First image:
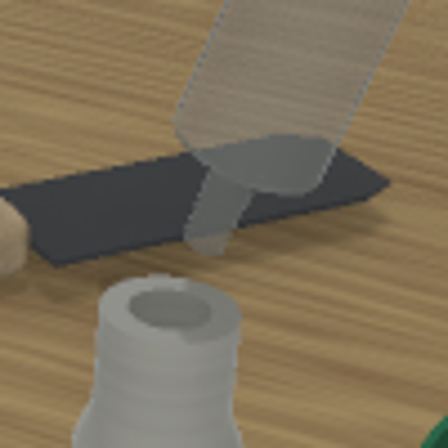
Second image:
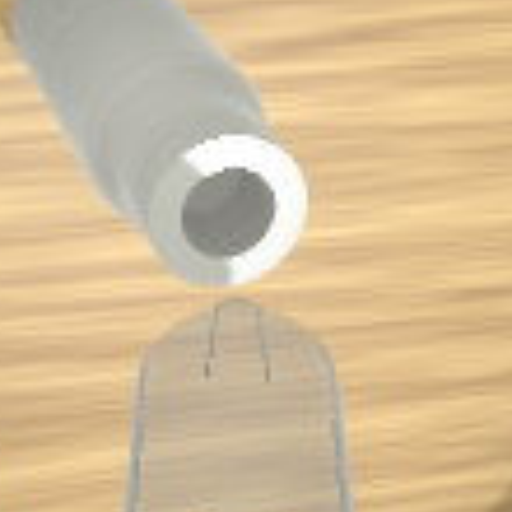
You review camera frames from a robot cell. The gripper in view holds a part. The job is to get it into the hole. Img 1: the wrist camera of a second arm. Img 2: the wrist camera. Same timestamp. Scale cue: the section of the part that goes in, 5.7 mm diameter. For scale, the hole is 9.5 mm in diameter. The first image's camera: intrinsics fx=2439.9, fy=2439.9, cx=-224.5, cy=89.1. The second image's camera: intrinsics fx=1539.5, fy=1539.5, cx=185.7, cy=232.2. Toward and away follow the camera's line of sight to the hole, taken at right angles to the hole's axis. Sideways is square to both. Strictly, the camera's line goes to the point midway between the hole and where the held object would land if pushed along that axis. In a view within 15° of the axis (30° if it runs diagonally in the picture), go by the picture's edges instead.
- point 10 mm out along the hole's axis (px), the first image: [177, 229]
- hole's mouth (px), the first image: [170, 309]
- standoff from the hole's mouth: 4.5 mm
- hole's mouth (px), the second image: [228, 213]
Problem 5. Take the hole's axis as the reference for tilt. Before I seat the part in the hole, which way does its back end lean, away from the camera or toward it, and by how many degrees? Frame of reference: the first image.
Toward the camera, by 4 degrees.
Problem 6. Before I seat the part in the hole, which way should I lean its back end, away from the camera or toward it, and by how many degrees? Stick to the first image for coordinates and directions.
Away from the camera, by 4 degrees.
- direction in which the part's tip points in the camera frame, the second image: [0.02, -0.45, 0.89]
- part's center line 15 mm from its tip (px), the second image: [237, 402]
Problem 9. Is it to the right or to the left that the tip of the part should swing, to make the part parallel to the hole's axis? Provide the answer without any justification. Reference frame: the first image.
right
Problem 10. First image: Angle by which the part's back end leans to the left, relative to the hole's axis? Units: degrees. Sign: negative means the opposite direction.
-17
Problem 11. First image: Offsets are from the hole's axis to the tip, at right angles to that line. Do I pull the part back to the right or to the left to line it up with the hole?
left
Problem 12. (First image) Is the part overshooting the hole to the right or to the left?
right
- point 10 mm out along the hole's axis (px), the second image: [262, 259]
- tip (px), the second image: [236, 315]
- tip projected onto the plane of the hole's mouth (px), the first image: [198, 278]
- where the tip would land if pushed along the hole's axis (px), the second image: [222, 294]
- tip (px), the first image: [202, 243]
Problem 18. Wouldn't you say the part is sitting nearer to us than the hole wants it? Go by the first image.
No
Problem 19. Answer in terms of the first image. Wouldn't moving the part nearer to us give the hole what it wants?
Yes
